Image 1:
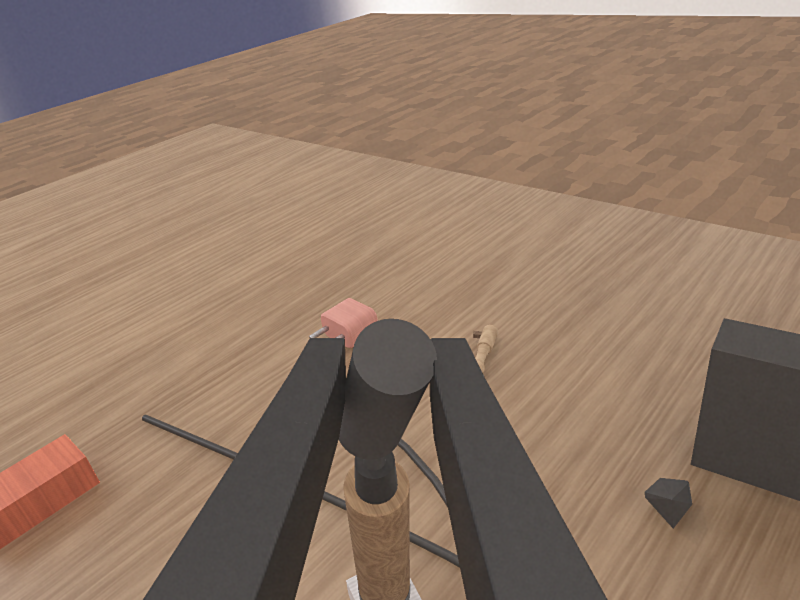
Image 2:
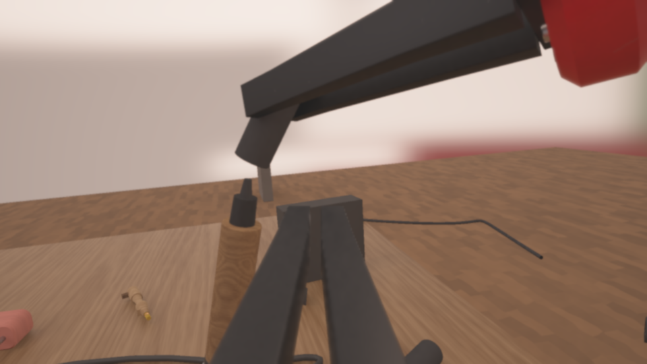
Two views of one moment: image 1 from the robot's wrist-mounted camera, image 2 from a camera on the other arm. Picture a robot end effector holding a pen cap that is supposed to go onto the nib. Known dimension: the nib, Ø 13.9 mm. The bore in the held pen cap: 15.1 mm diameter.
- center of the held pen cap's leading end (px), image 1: [369, 426]
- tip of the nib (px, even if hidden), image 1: [373, 443]
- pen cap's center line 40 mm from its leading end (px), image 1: [391, 365]
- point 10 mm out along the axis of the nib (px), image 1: [371, 423]
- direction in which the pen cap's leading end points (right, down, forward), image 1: [-0.17, 0.52, 0.83]
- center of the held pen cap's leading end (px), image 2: [251, 160]
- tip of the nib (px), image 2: [248, 179]
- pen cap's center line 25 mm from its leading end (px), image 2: [272, 116]
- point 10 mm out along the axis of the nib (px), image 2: [250, 160]
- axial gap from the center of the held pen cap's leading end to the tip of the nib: 10.5 mm
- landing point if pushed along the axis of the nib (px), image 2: [249, 179]
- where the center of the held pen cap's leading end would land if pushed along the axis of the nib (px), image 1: [370, 447]

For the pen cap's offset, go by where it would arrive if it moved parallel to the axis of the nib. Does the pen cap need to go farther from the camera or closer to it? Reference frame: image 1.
Farther from the camera, by 1.3 mm.

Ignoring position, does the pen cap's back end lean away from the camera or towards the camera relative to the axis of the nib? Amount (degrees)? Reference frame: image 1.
towards, 14°

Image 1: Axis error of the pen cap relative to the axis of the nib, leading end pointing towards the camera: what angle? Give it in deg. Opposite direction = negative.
-14
